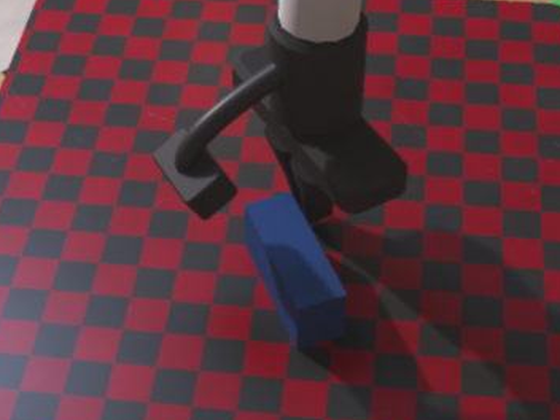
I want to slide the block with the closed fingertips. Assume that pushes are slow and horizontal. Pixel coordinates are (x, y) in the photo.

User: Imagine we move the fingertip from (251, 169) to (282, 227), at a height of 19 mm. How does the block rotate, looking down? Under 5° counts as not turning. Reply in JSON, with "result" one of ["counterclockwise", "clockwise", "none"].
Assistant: {"result": "none"}
